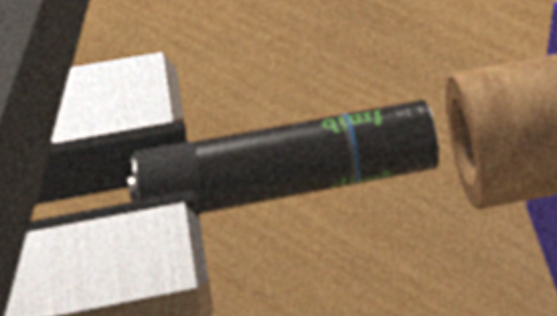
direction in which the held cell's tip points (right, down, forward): [0.98, -0.15, 0.15]

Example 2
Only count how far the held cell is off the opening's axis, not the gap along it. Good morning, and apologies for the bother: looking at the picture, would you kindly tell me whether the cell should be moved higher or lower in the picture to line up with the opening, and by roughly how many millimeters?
Lower, by 2.0 mm

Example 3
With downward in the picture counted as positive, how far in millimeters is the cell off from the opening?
-2.0 mm
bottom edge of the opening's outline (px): [469, 178]
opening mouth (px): [462, 141]
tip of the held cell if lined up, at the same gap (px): [430, 147]

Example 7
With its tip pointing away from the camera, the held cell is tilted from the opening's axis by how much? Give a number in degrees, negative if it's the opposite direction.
0
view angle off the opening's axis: 79°
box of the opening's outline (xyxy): [452, 105, 472, 177]
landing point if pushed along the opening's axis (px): [463, 127]
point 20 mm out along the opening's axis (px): [333, 165]
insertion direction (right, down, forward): [0.98, -0.15, 0.15]
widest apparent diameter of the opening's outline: 74 px
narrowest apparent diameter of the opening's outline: 14 px
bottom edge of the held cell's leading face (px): [438, 167]
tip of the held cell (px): [431, 133]
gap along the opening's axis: 5.0 mm

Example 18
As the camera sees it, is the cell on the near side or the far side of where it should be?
the near side
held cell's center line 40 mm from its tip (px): [165, 183]
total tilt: 0°
